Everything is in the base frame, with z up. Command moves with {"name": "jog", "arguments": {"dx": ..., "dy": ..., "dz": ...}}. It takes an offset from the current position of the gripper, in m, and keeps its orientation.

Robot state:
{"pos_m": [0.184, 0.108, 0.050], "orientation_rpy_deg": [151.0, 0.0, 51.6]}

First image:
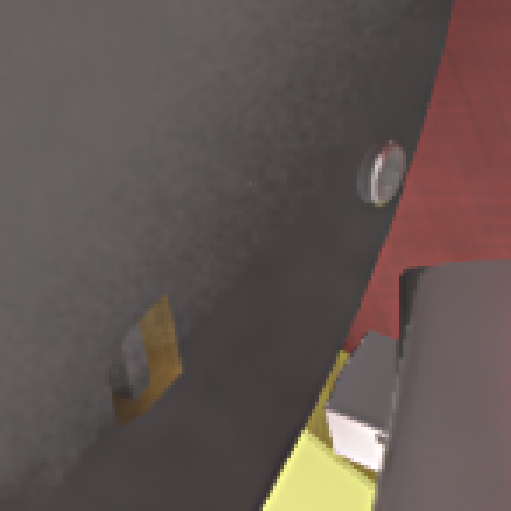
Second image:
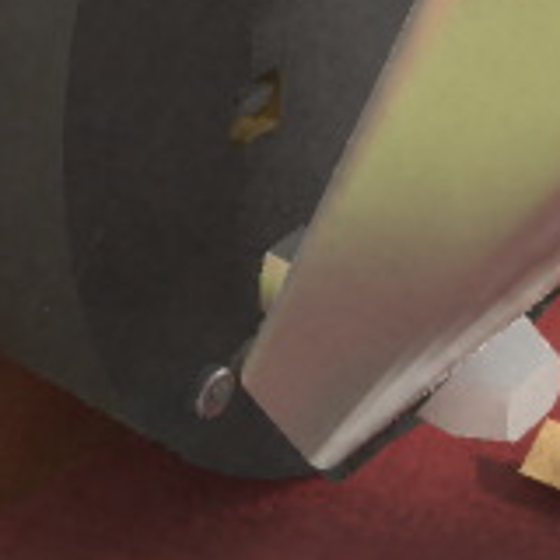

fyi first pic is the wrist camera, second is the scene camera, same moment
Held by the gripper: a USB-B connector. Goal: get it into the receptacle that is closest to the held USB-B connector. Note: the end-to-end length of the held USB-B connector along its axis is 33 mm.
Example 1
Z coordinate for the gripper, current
0.050 m
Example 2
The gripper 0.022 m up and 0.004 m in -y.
{"name": "jog", "arguments": {"dx": 0.000, "dy": -0.004, "dz": 0.022}}
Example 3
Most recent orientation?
[151.0, 0.0, 51.6]
